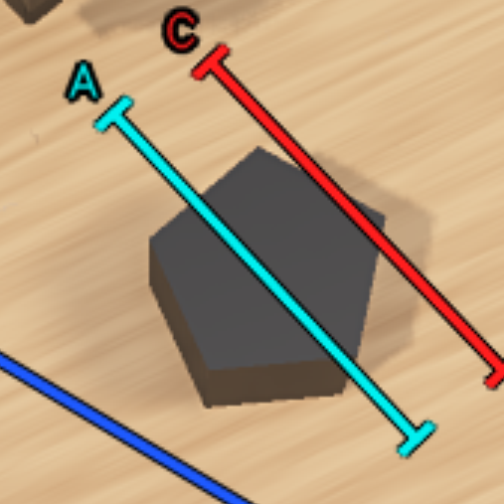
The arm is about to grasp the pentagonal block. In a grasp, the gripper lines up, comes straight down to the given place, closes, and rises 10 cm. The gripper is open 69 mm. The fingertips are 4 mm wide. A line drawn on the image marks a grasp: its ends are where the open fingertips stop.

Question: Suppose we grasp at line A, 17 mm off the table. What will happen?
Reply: It's held firmly, and lifts cleanly.
